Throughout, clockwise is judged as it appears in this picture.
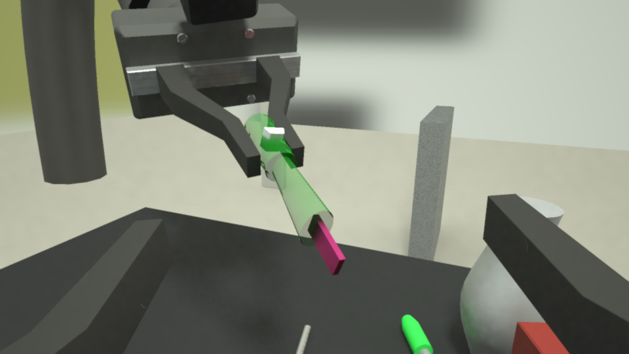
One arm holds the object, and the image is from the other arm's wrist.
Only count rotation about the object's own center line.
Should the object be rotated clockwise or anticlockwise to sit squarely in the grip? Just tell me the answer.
Anticlockwise
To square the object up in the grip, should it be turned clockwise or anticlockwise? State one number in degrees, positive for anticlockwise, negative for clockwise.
12
